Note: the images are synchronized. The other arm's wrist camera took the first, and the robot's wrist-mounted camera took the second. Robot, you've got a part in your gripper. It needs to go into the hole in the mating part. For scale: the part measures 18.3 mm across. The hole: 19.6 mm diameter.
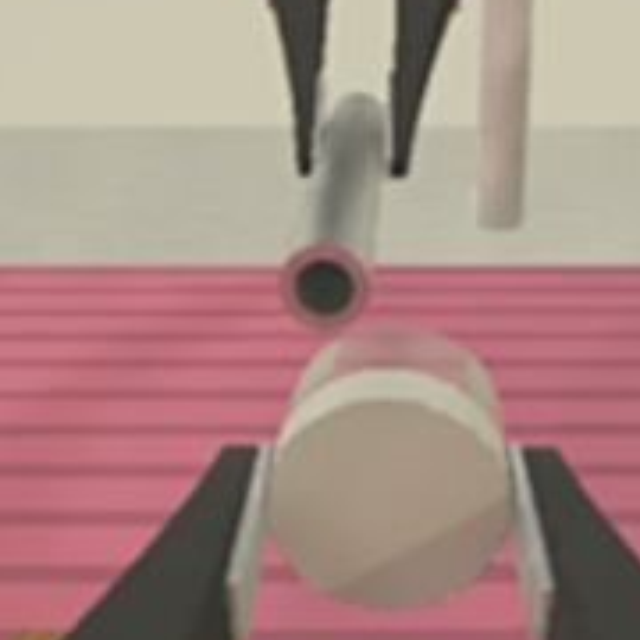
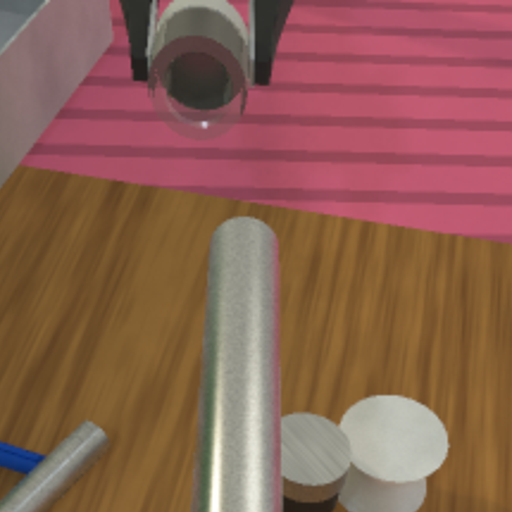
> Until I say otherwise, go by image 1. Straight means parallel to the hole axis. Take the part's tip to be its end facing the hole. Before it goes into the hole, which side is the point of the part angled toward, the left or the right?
It's angled toward the right.
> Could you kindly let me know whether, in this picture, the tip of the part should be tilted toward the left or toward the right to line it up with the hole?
The tip should be tilted toward the left.
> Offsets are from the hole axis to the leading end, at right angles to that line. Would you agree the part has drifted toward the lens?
No
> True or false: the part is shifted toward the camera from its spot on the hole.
False
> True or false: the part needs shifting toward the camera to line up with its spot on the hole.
True
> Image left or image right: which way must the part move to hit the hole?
Image right
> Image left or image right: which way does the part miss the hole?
Image left
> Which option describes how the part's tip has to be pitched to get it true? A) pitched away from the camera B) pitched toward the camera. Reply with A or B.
B
